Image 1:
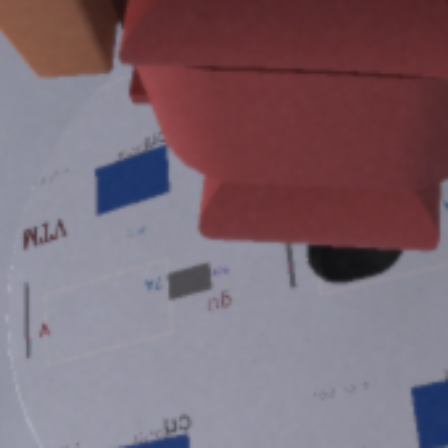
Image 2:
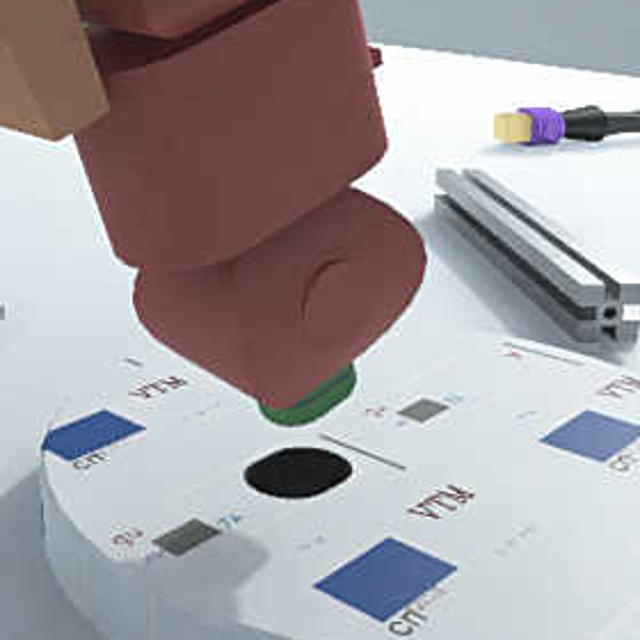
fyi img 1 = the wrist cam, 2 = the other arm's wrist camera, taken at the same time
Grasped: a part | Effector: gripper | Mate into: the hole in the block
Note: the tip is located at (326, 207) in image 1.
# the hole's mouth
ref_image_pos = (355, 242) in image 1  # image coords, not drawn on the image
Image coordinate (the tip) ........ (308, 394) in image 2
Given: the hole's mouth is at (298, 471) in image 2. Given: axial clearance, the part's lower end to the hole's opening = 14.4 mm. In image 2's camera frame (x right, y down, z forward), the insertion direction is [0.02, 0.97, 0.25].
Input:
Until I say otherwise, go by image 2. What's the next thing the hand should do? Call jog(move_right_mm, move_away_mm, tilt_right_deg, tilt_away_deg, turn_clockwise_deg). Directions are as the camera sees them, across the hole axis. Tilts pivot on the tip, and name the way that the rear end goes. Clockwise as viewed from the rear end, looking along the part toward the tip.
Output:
jog(-1.4, 1.0, 14, 15, -11)
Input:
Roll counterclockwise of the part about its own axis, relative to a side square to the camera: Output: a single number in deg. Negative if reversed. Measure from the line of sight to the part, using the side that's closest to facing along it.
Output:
33
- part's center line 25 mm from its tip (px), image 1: (324, 144)
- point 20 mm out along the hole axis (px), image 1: (316, 204)
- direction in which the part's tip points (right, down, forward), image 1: [0.00, 0.20, 0.98]
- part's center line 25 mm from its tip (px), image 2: (272, 267)
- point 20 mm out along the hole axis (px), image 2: (300, 359)
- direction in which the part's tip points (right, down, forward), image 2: [0.29, 0.85, 0.43]
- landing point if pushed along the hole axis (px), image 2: (306, 475)
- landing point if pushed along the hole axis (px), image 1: (354, 234)
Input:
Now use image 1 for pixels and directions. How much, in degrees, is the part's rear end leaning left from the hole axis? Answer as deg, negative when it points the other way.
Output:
-20
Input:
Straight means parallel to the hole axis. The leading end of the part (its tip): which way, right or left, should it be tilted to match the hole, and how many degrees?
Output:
Right, 20°
